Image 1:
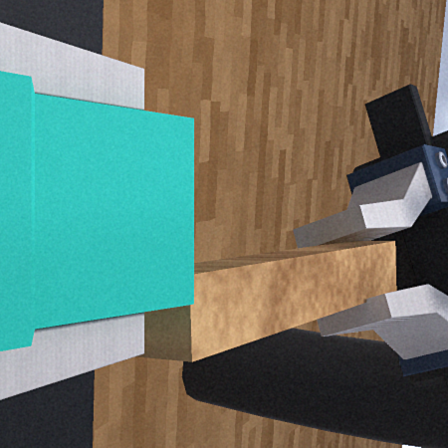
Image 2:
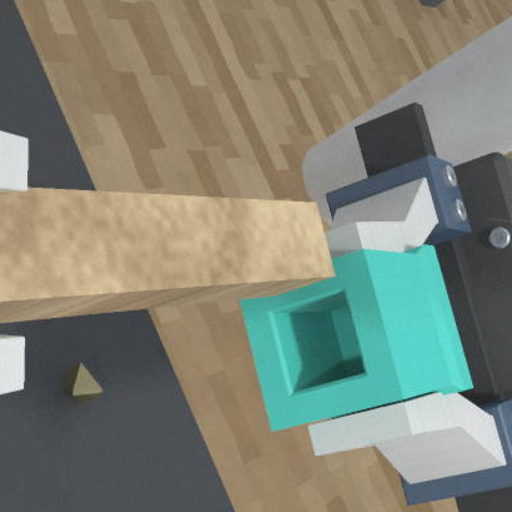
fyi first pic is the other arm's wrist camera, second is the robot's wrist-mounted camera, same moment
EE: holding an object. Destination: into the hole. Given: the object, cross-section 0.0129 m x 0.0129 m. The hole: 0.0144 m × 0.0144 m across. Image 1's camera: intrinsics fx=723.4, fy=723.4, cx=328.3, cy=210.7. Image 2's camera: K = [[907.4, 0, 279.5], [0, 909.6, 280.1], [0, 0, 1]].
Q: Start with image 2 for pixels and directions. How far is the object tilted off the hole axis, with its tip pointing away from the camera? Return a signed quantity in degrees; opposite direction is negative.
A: -6
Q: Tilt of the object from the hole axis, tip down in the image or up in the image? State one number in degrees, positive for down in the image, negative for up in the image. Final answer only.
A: -3
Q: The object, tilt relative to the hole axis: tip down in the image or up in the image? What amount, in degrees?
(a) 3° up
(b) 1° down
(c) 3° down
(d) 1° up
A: a
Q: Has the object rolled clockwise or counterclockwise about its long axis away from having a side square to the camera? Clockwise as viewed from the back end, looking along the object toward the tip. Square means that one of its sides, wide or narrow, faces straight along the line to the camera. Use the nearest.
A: counterclockwise
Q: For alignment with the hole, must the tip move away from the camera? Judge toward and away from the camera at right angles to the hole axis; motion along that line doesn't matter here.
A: no
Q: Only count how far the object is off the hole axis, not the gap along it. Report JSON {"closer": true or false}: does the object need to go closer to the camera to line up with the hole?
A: {"closer": true}
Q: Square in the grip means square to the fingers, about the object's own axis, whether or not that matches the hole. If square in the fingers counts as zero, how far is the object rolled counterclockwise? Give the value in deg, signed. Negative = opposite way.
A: 17
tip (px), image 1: [156, 316]
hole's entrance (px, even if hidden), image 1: [129, 211]
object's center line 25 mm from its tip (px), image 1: [246, 295]
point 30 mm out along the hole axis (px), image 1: [255, 211]
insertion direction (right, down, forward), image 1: [-0.54, 0.00, -0.84]
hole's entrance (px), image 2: [316, 342]
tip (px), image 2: [295, 250]
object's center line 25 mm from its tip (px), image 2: [202, 252]
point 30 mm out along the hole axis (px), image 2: [223, 353]
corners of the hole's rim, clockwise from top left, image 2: [271, 313], [342, 291], [363, 373], [291, 392]
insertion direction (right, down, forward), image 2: [0.48, 0.01, 0.88]
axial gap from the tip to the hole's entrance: 3.3 mm
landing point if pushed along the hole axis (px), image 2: [304, 250]
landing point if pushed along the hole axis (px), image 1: [139, 319]
